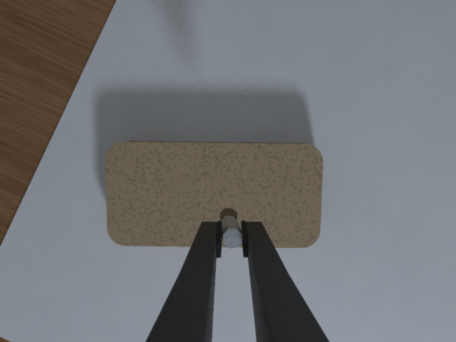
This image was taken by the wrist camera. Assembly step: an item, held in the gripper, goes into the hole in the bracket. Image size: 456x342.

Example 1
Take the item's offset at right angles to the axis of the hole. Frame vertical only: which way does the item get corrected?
Toward the bottom
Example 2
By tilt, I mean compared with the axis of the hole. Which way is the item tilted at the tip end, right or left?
Left
